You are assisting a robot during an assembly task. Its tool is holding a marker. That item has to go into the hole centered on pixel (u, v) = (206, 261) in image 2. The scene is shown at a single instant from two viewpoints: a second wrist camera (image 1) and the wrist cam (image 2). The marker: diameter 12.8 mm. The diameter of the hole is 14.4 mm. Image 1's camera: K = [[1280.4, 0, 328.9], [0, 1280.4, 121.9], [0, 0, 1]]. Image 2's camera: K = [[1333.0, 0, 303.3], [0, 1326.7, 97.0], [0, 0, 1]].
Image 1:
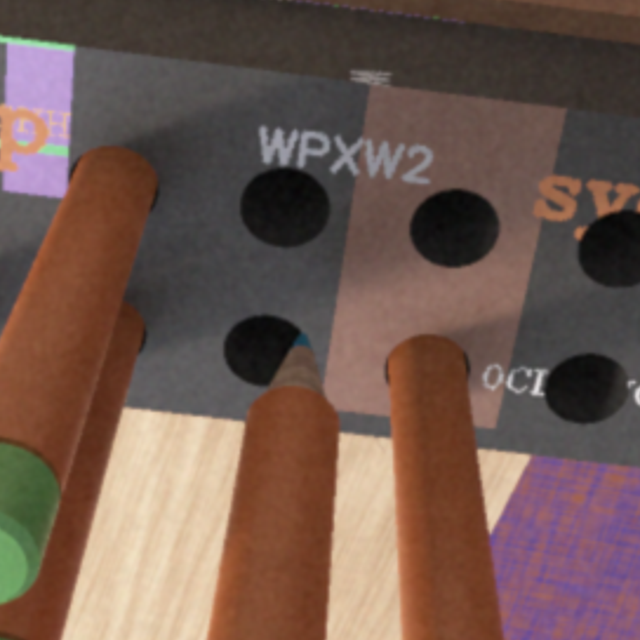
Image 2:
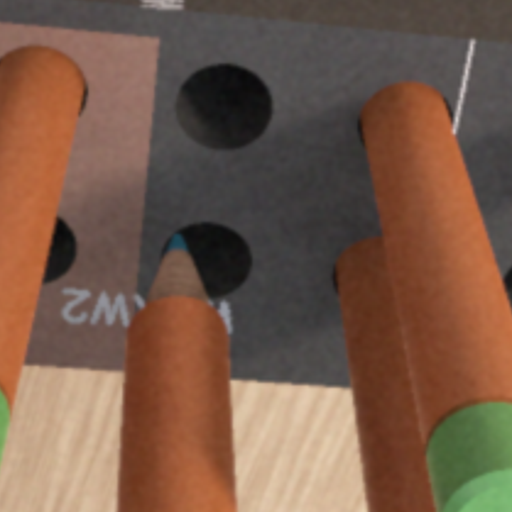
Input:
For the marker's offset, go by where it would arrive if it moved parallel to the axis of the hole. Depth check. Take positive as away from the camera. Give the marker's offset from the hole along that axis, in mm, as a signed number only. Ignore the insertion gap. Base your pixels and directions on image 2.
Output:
-14
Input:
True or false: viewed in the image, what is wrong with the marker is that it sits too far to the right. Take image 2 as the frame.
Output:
False
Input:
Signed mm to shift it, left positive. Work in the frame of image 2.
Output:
-4 mm
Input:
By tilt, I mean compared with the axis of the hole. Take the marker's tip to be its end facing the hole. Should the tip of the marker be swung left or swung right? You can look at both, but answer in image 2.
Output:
It should be swung right.
